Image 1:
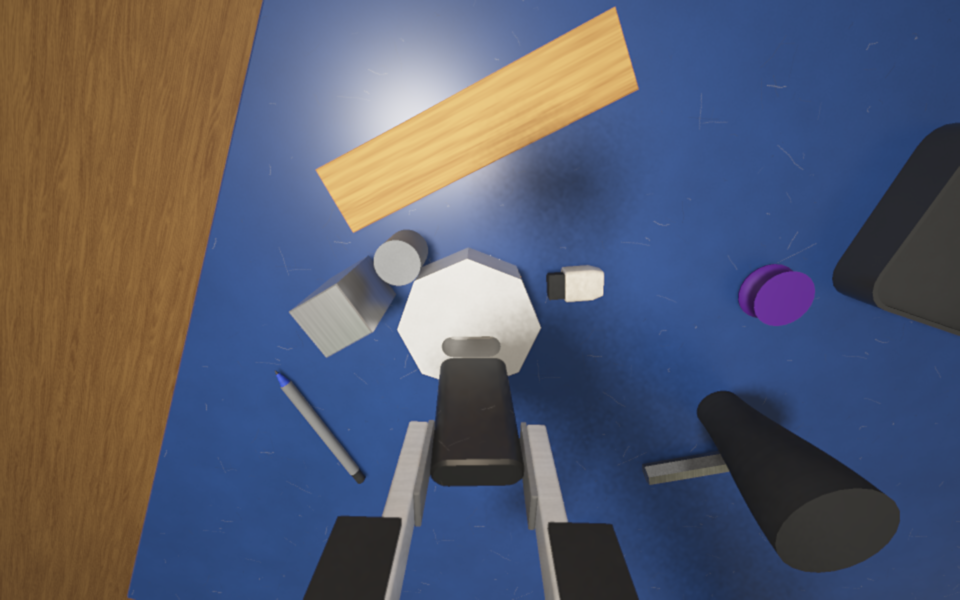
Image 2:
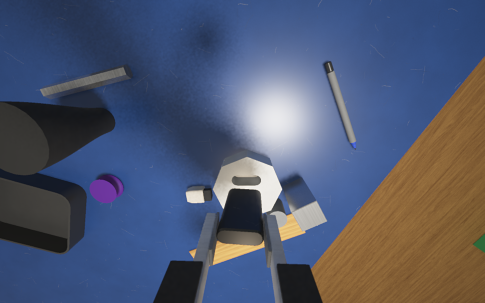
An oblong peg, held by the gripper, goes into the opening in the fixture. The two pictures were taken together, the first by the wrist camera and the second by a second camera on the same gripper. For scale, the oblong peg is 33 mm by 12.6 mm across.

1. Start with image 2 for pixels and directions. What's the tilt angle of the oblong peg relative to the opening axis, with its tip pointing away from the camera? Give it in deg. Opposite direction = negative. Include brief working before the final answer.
If it were straight, the oblong peg would be seen about 31° from end-on
It's seen about 27° from end-on
Its tail end leans 31 - 27 = 4° towards the camera, so its tip points away from the camera
=> 4

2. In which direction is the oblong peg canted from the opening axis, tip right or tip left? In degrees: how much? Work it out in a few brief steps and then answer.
Tip at (244, 194)
50 mm back along its center line: (241, 225)
If it were straight, that would be at (243, 229)
The difference has a component of 2.8 px left
At about 1.33 px/mm, that's 2.8 / 1.33 = 2.1 mm
Its tail end leans asin(2.1 / 50) = 2° that way, so its tip points right
=> right, 2°

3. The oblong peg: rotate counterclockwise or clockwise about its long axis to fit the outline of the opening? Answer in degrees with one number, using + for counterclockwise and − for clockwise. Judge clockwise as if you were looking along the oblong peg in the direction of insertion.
2

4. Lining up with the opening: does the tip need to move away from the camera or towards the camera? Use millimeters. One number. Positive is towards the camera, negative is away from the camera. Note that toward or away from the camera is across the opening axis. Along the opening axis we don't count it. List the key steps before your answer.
Image 2: tip at (244, 194), opening at (246, 180)
Image 1: tip at (473, 367), opening at (471, 346)
Let g be the gap along the axis, d the offset away from image 2's camera, and s the offset to the right in image 2
s ≈ -1.5 mm
In image 2 it looks 13.4 mm out along the axis: 0.46 g + 0.89 d + 0.01 s = 13.4
In image 1 it looks 10.0 mm out along the axis: 0.47 g - 0.88 d + 0.03 s = 10.0
Solving: g = 25.2 mm, d = 2.0 mm
=> 2.0

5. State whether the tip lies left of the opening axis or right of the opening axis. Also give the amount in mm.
left, 1.5 mm

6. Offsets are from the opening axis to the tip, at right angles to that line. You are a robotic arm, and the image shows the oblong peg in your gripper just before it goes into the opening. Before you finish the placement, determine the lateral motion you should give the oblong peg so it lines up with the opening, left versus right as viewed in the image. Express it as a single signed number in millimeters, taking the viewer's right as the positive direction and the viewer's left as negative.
+1.5 mm
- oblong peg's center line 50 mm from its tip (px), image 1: (476, 444)
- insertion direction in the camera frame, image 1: [0.00, -0.36, 0.93]
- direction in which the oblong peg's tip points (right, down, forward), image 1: [-0.04, -0.42, 0.91]
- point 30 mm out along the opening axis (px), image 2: (246, 194)
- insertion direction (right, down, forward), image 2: [0.02, -0.32, 0.95]
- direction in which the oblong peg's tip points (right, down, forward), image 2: [0.07, -0.25, 0.97]
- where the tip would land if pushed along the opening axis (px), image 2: (245, 182)
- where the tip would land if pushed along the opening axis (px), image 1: (473, 343)

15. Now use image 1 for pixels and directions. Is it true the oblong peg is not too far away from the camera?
Yes

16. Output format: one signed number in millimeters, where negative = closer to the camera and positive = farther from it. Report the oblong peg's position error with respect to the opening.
-2.1

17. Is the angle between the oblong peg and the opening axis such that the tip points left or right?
left

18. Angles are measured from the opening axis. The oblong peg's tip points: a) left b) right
a
